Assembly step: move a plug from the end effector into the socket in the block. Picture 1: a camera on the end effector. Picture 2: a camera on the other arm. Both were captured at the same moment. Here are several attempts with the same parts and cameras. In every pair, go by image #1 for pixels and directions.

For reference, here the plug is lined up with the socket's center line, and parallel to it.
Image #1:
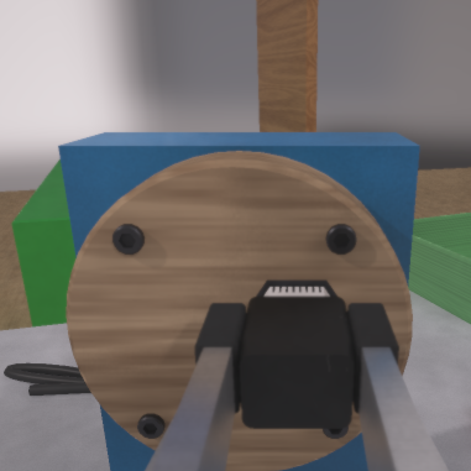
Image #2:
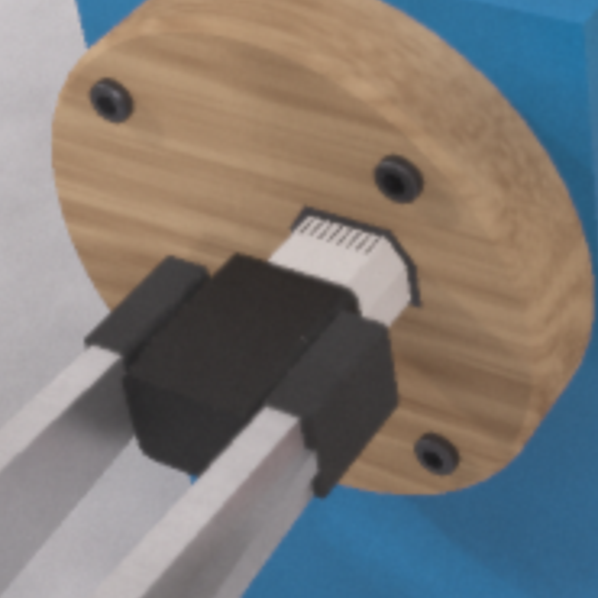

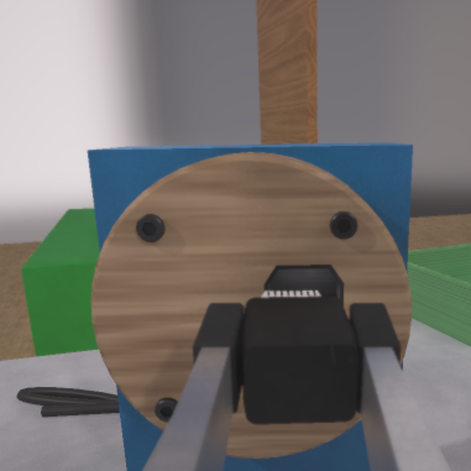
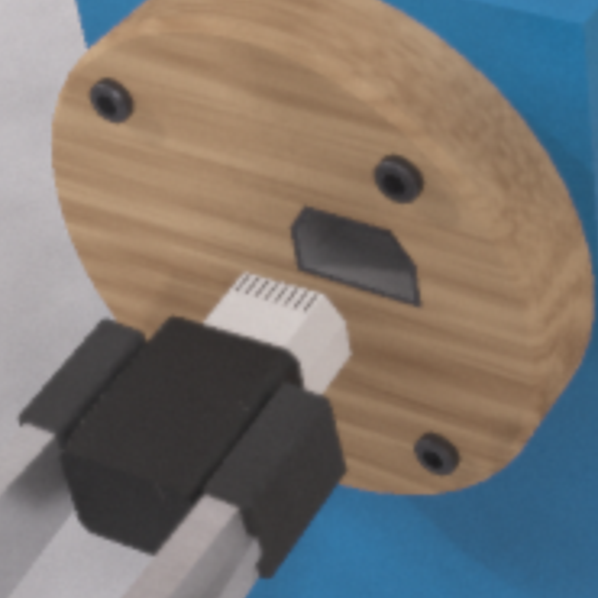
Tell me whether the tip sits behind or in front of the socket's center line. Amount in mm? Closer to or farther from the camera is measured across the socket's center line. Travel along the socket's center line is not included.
behind, 2 mm

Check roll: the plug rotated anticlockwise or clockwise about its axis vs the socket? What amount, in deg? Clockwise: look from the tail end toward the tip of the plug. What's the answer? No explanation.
clockwise, 1 deg

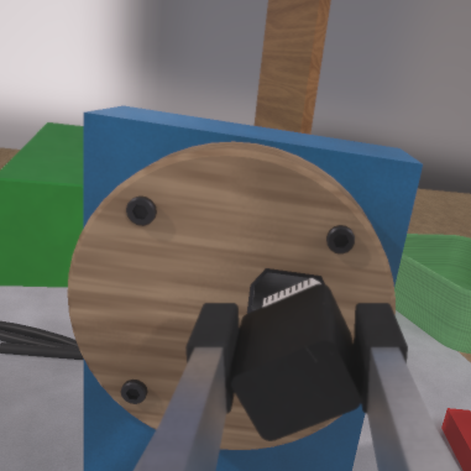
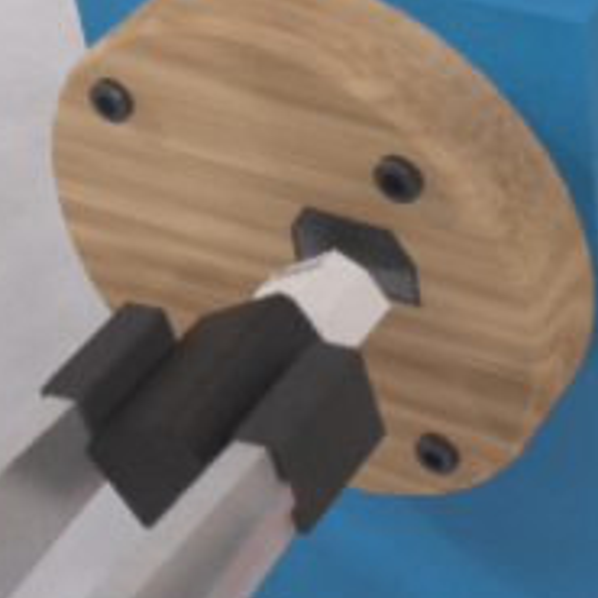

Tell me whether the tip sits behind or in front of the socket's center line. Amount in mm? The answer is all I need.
in front, 1 mm

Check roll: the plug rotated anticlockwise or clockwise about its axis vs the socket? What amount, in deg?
anticlockwise, 33 deg

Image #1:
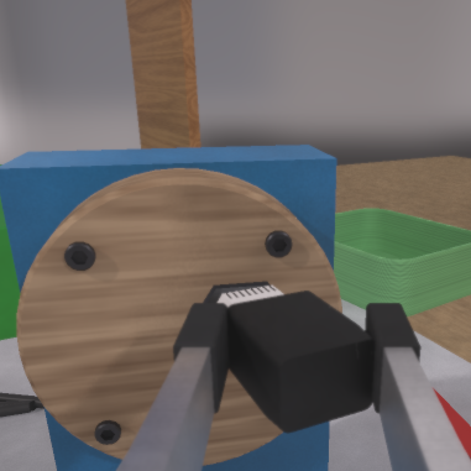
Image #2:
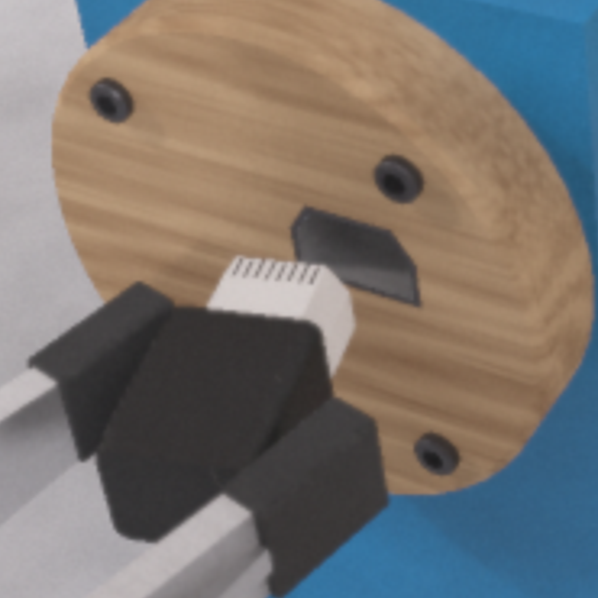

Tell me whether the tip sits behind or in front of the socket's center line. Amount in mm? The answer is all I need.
in front, 5 mm

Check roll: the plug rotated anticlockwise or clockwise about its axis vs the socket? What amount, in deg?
0 deg

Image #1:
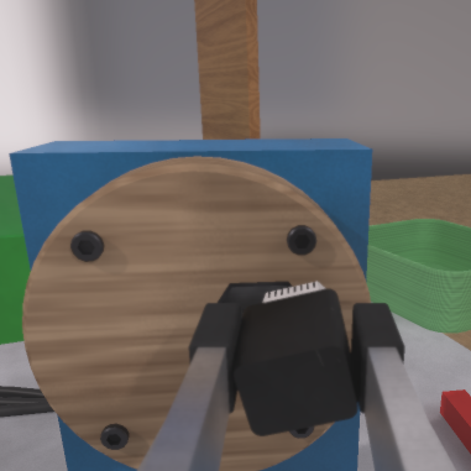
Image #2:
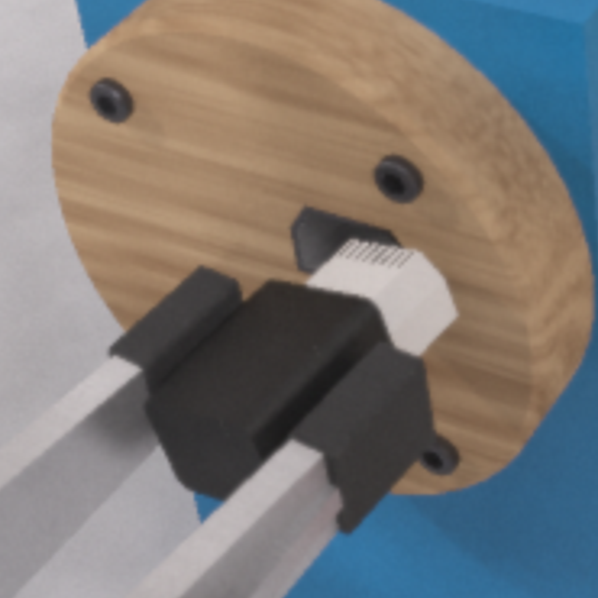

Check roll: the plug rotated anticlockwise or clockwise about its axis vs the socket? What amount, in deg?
anticlockwise, 14 deg

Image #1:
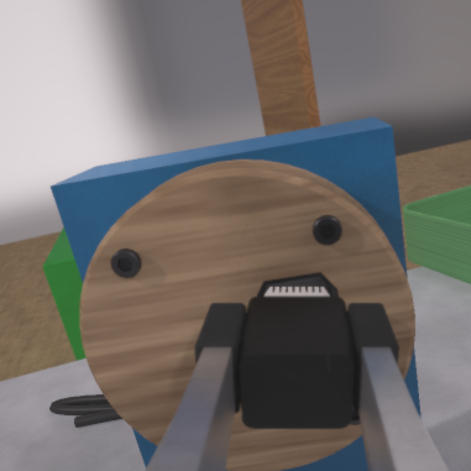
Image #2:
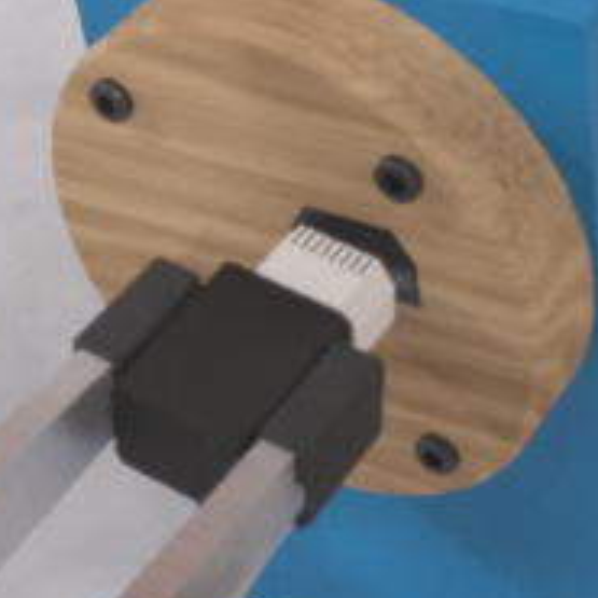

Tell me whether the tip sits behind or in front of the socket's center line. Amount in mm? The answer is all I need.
0 mm

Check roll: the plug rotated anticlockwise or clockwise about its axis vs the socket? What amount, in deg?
clockwise, 10 deg
